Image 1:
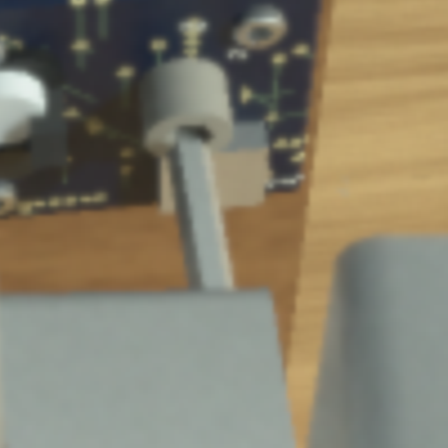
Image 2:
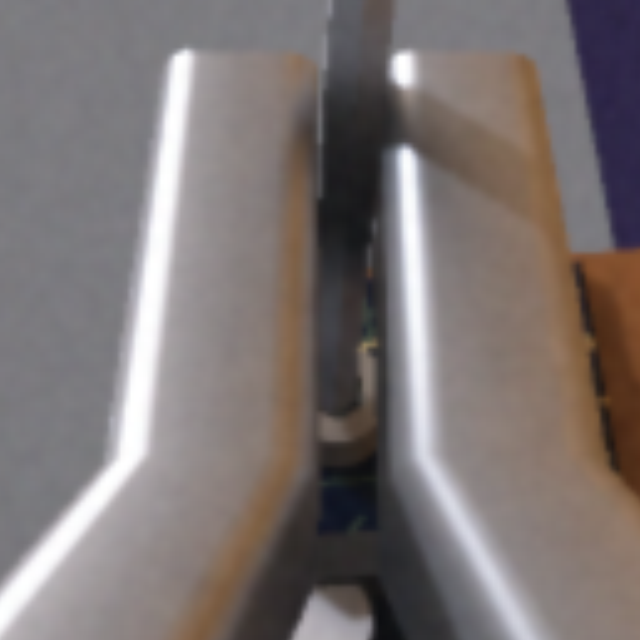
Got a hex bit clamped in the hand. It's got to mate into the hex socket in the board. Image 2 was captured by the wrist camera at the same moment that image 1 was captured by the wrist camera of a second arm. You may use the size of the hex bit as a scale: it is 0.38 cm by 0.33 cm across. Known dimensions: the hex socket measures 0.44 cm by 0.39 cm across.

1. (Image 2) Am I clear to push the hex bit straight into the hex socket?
No. Twist the hex bit 5° counterclockwise, as seen from its back end. Then guide it straight in.
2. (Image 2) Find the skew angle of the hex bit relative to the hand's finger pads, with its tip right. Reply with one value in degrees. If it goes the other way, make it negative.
-1
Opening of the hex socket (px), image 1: (189, 137)
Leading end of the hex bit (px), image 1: (187, 148)
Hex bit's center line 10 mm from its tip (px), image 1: (204, 251)
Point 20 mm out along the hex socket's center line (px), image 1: (219, 346)
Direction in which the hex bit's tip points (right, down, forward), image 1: [-0.13, -0.85, 0.51]
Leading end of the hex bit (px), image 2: (332, 390)
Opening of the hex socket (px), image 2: (337, 391)
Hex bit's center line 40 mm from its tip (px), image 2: (353, 102)
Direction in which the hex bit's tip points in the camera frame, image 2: [-0.02, 0.58, 0.81]
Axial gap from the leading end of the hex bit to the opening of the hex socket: 1.3 mm
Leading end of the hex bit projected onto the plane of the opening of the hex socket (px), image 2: (332, 396)
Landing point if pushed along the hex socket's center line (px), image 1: (185, 135)
